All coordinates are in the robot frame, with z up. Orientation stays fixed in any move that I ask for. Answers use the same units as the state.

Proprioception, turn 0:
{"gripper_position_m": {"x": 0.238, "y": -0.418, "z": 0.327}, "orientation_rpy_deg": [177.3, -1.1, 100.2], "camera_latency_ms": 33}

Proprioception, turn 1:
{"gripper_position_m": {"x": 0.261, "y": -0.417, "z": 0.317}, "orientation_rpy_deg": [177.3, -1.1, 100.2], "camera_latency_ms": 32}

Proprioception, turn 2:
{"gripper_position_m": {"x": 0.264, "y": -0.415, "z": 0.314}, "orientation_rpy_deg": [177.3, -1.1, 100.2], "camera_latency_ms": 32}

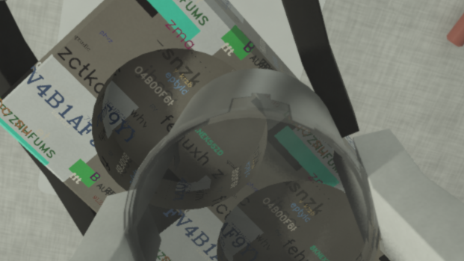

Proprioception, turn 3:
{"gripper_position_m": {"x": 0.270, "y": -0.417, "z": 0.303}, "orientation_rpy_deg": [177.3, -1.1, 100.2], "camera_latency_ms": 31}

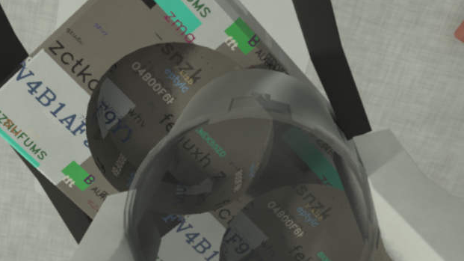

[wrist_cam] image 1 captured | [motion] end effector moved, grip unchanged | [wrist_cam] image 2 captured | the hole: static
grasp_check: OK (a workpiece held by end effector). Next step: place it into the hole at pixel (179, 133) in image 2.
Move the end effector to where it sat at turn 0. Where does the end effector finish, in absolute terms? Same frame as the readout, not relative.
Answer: {"x": 0.238, "y": -0.418, "z": 0.327}
